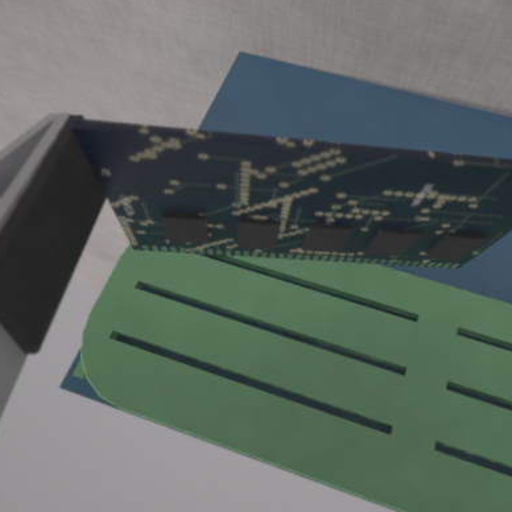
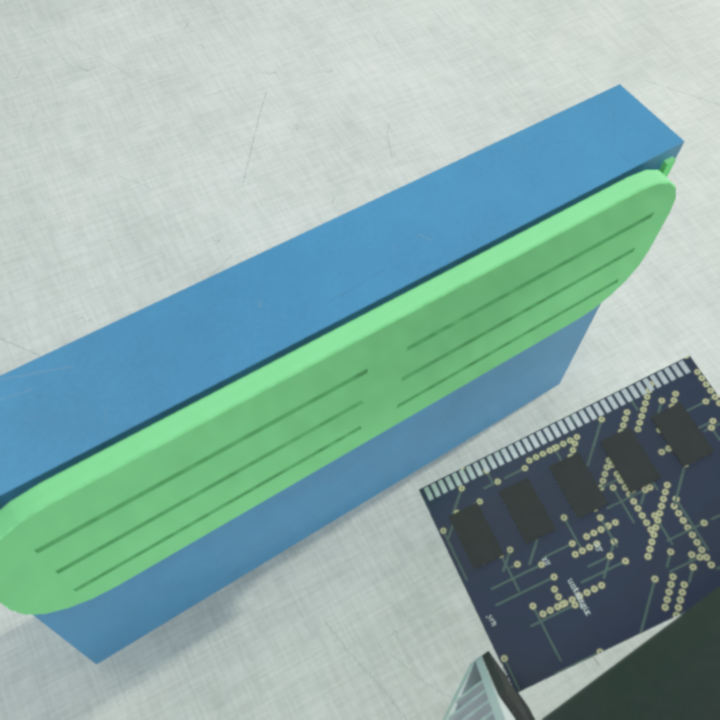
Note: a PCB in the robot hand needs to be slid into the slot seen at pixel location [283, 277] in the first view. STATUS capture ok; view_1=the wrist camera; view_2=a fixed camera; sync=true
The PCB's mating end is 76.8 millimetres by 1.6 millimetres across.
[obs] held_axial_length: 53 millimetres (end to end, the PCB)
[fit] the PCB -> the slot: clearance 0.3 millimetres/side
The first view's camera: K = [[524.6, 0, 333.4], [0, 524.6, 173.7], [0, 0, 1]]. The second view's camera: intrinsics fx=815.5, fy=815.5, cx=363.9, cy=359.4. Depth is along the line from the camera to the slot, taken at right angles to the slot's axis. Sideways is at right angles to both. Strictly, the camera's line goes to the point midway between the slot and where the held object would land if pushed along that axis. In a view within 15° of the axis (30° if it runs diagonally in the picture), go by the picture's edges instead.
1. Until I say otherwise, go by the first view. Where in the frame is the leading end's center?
[304, 256]
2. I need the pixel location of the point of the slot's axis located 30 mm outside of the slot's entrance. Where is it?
[273, 235]
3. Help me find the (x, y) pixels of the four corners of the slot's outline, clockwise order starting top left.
[165, 236], [415, 313], [413, 321], [161, 243]
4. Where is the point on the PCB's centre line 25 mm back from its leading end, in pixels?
[320, 217]
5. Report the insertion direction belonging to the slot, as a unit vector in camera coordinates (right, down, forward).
[0.00, 0.50, 0.87]
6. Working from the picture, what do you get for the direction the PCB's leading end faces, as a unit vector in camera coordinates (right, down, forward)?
[-0.17, 0.44, 0.88]
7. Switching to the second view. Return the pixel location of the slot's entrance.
[513, 340]
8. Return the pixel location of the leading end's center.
[553, 423]
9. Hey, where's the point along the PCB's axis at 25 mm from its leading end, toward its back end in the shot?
[603, 510]
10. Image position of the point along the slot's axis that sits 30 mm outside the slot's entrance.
[585, 424]
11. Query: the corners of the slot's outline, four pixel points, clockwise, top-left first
[400, 402], [616, 279], [614, 284], [400, 406]
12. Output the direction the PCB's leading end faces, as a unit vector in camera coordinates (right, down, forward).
[-0.38, -0.80, 0.46]
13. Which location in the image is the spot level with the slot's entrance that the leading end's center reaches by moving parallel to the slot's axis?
[491, 350]
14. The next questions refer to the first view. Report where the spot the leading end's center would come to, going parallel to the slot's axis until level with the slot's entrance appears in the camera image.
[308, 290]
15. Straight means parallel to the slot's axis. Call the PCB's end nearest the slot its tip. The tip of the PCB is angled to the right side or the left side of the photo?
It is angled to the left side.
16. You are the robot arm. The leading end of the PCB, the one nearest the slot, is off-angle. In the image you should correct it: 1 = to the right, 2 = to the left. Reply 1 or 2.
1
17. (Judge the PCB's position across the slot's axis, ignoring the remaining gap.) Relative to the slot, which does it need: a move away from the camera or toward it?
away
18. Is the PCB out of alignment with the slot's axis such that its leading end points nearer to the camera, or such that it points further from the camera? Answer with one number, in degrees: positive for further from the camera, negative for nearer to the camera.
5.4
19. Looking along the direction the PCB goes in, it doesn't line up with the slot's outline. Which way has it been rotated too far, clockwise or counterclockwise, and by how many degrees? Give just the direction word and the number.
counterclockwise 17.5
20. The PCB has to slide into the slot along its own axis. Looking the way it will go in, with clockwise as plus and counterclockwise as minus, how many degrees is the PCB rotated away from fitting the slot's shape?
-17.5°
